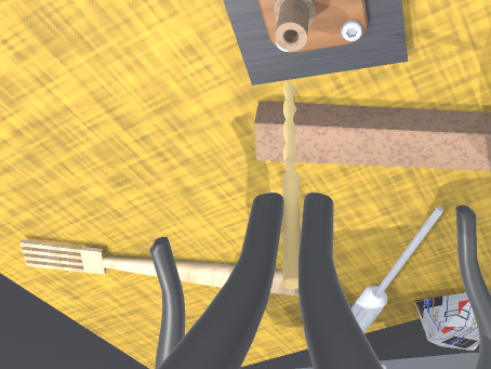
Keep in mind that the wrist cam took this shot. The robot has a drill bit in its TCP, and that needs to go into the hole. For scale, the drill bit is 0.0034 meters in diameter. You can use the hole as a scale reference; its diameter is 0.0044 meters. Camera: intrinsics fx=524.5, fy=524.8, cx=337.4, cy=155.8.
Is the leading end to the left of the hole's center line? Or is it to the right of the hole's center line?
right
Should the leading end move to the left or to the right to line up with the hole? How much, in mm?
left, 1 mm
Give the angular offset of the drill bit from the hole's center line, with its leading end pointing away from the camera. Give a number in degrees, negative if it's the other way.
0
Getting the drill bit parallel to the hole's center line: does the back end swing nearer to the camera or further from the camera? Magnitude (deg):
0°
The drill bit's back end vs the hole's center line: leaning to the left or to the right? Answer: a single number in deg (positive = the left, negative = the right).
-4
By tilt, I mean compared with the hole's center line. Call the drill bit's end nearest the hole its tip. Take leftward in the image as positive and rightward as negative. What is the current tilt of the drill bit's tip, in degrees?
4°
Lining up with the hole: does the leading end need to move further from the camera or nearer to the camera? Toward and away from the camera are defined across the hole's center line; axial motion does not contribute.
nearer
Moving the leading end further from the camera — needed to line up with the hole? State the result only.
no
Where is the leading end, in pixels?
(289, 85)
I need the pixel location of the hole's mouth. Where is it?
(291, 37)
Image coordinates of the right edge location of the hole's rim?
(298, 38)
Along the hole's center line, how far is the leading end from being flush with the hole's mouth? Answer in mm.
24 mm
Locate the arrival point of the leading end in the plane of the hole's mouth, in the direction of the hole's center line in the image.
(295, 40)
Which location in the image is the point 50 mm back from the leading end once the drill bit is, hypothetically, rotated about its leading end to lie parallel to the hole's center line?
(271, 232)
